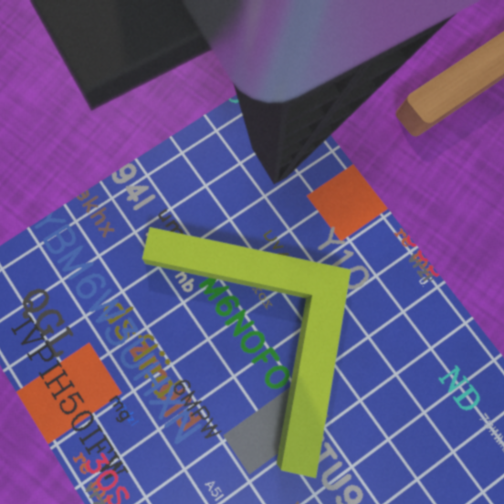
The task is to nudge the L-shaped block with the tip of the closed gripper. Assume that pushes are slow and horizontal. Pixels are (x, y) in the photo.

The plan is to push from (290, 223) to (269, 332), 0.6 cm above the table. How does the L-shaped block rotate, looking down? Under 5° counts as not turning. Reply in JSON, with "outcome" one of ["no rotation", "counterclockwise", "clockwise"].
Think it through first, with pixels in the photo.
In the photo, it goes mostly down.
The center of mass is at (274, 317).
The push's line passes through the center of mass.
Pushing down, through the center of mass, slides it with almost no turn.
Answer: {"outcome": "no rotation"}
